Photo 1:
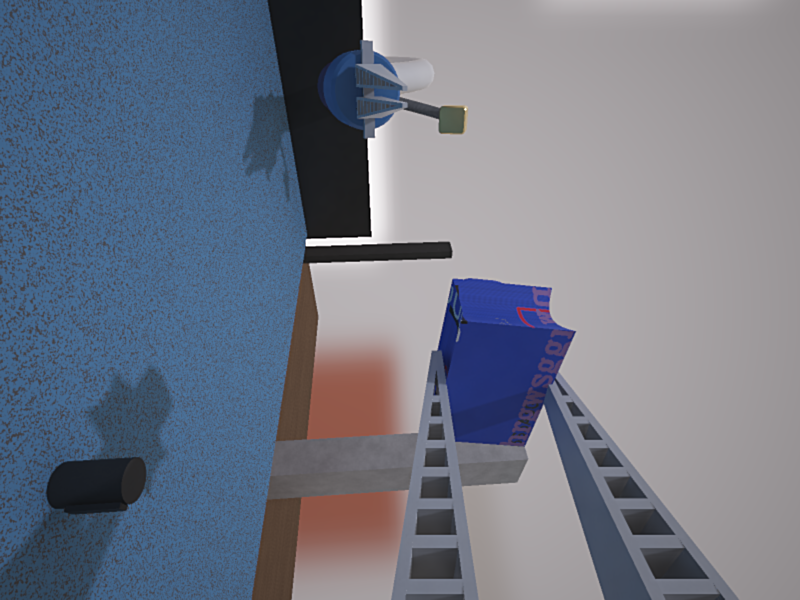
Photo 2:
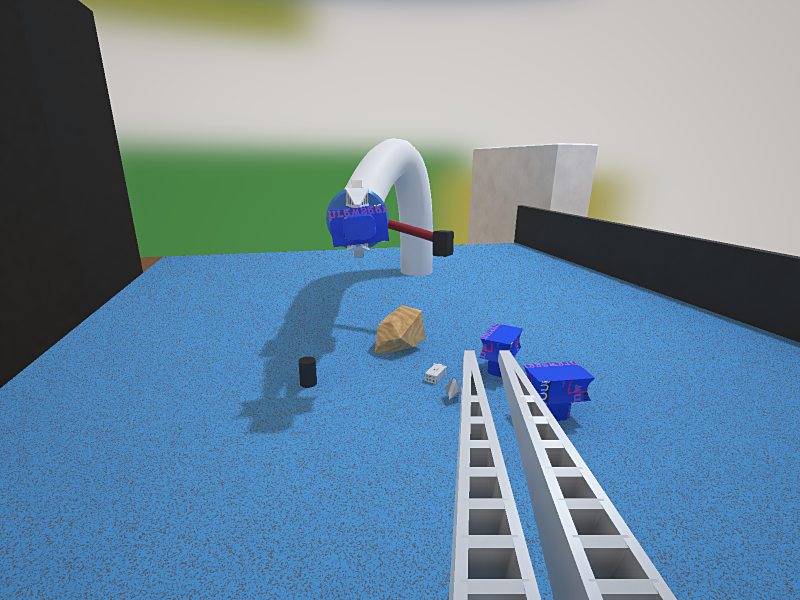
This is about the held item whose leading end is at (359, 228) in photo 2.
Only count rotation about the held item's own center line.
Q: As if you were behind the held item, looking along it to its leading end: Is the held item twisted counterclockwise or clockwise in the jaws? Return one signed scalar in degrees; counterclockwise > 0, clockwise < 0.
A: -6.3
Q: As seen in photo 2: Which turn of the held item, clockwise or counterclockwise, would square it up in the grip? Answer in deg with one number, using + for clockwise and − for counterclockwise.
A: 6.3
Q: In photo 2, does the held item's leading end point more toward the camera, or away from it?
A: toward
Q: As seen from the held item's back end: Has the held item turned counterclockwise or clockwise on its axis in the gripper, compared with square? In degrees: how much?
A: clockwise, 6.3°
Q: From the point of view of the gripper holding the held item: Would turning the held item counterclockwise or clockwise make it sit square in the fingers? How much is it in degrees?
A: counterclockwise, 6.3°
